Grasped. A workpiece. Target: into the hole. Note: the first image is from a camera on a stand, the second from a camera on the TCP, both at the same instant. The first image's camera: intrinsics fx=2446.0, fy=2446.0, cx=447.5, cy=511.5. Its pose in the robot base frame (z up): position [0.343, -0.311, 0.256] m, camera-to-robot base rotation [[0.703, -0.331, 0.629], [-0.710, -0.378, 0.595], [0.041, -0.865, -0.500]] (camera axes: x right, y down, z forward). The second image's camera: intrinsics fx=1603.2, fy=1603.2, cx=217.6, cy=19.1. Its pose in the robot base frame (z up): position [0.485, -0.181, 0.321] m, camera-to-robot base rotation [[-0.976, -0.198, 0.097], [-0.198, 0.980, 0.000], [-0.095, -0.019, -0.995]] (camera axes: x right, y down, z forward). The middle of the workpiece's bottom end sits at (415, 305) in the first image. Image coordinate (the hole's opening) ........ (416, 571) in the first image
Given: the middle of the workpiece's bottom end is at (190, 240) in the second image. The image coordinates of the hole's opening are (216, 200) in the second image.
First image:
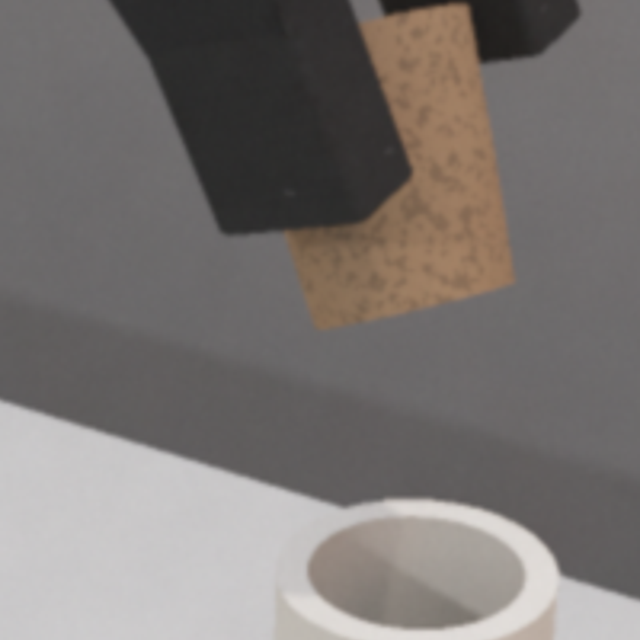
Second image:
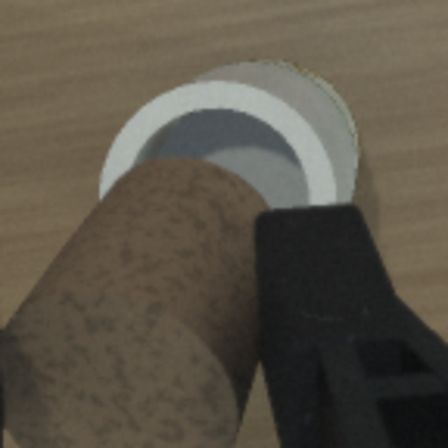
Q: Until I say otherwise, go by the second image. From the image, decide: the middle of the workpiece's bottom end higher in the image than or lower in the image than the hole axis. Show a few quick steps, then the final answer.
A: Leading end at (190, 240), hole at (216, 200)
Gap along the axis ≈ 30.3 mm
Pushed straight in, it lands at (217, 211)
Its miss has a component of 11.2 px down in the image
Scale that way ≈ 8.07 px/mm
Offset = 11.2 / 8.07 = 1.4 mm
Answer: lower
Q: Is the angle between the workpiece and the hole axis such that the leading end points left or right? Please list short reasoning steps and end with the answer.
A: Leading end at (190, 240)
20 mm back along its center line: (134, 354)
If it were straight, that would be at (166, 266)
The difference has a component of 34.9 px left
At about 10.58 px/mm, that's 34.9 / 10.58 = 3.3 mm
Its back end leans asin(3.3 / 20) = 9° that way, so its leading end points right
Answer: right
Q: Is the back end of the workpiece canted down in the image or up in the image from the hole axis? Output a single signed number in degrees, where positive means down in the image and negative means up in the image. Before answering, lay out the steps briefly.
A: Leading end at (190, 240)
20 mm back along its center line: (134, 354)
If it were straight, that would be at (166, 266)
The difference has a component of 92.3 px down in the image
At about 10.71 px/mm, that's 92.3 / 10.71 = 8.6 mm
Its back end leans asin(8.6 / 20) = 25° that way, so its leading end points up in the image
Answer: 25
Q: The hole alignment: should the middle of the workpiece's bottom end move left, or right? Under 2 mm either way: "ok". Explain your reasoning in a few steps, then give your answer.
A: Leading end at (190, 240), hole at (216, 200)
Gap along the axis ≈ 30.3 mm
Pushed straight in, it lands at (217, 211)
Its miss has a component of 0.9 px right
Scale that way ≈ 8.02 px/mm
Offset = 0.9 / 8.02 = 0.1 mm
Answer: ok
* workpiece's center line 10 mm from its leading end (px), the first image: (391, 206)
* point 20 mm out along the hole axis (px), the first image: (423, 401)
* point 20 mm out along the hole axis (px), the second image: (199, 217)
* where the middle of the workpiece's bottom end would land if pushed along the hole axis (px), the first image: (405, 567)
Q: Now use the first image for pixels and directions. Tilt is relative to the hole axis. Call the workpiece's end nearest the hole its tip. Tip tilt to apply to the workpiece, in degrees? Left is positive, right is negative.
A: +16°
